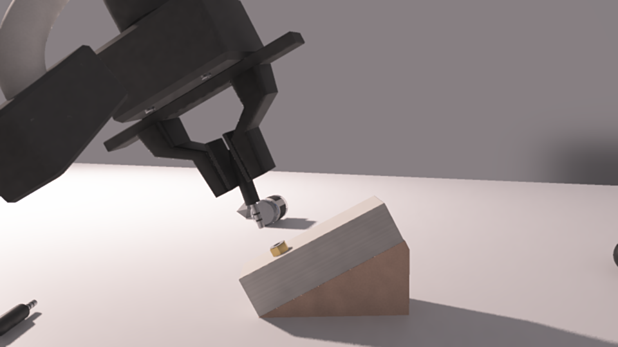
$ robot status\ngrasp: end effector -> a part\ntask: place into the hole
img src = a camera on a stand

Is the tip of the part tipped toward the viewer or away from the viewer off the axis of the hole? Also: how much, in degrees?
away, 2°
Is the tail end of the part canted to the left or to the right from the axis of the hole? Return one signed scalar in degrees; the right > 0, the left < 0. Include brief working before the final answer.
Tip at [262, 228]
20 mm back along its center line: [249, 192]
If it were straight, that would be at [243, 194]
The difference has a component of 5.6 px to the right
At about 1.95 px/mm, that's 5.6 / 1.95 = 2.9 mm
Its tail end leans asin(2.9 / 20) = 8° that way, so its tip points to the left
So: +8
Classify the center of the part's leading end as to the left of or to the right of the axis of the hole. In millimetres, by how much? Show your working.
Tip at [262, 228], hole at [276, 244]
Gap along the axis ≈ 11.2 mm
Pushed straight in, it lands at [272, 246]
Its miss has a component of 5.2 px to the left
Scale that way ≈ 1.93 px/mm
Offset = 5.2 / 1.93 = 2.7 mm
So: left, 2.7 mm
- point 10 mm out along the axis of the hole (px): [267, 227]
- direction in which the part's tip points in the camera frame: [0.33, 0.94, 0.11]
